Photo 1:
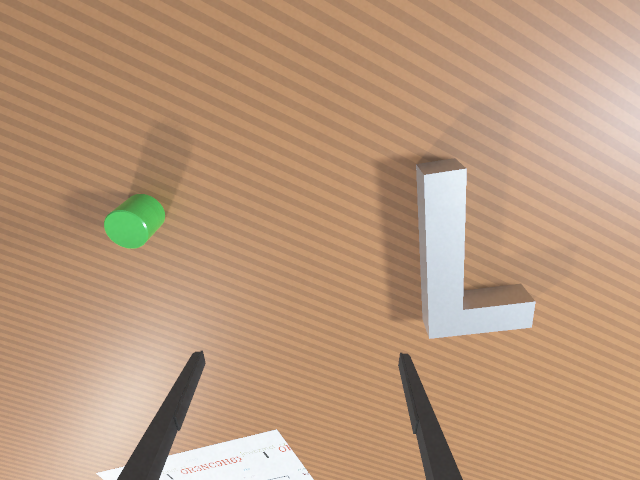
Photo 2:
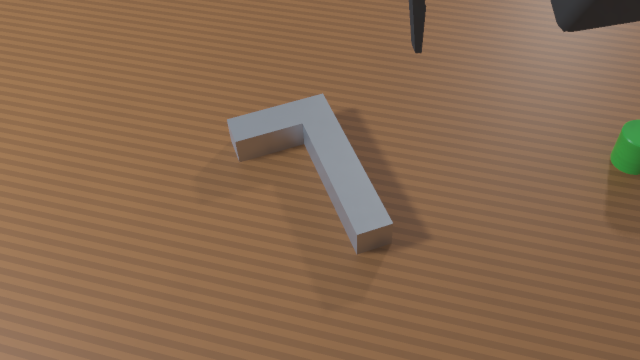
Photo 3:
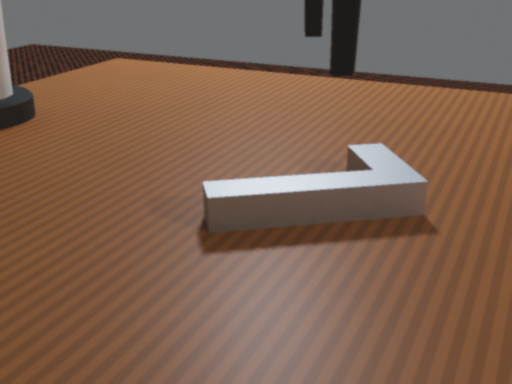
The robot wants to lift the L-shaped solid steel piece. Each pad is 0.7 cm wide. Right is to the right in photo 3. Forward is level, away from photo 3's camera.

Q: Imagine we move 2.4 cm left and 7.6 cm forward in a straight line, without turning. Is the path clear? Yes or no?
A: Yes
